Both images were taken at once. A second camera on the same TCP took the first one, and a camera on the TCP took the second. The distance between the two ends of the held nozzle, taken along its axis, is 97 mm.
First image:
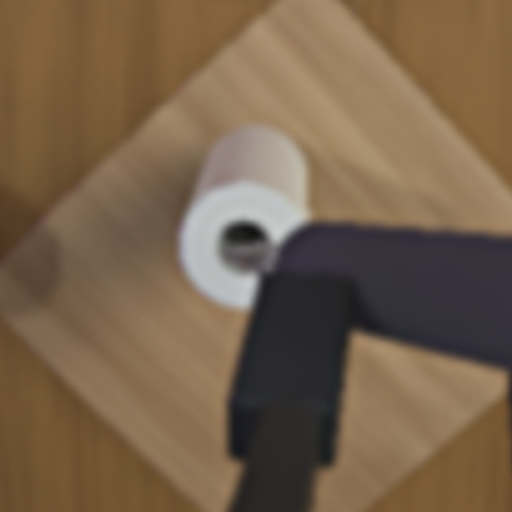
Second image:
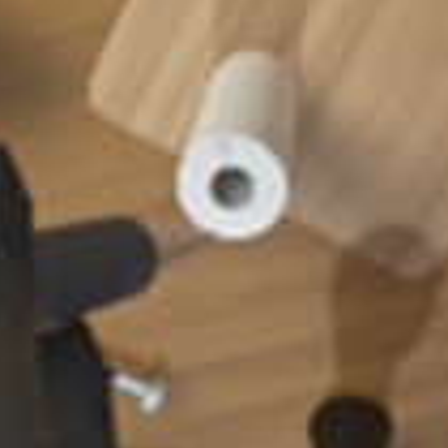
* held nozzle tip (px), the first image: (226, 254)
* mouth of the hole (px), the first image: (244, 247)
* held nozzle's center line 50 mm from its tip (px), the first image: (387, 282)
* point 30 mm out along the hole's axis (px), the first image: (234, 308)
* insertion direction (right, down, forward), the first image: [-0.12, -0.17, 0.98]
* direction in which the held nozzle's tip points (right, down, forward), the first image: [-0.50, 0.03, 0.87]
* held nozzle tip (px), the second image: (214, 233)
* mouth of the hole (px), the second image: (232, 188)
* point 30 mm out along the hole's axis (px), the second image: (214, 266)
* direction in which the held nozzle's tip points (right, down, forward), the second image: [0.56, -0.13, 0.82]
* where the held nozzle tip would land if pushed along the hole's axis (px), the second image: (222, 201)
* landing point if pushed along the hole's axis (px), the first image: (231, 230)
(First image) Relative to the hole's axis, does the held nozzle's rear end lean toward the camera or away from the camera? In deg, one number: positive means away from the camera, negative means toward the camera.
-16.2
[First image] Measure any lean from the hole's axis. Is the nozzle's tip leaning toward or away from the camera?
It's leaning away from the camera.
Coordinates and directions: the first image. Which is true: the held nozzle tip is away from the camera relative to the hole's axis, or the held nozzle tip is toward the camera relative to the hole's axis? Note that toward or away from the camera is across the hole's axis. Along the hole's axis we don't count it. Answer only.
toward
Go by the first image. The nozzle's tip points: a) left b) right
a
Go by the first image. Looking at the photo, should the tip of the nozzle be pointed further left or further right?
It should be pointed further right.
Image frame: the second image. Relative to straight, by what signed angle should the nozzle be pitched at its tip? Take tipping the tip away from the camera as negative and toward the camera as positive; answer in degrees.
+14.3°
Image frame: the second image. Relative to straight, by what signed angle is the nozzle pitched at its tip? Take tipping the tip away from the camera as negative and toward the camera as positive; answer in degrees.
-14.3°
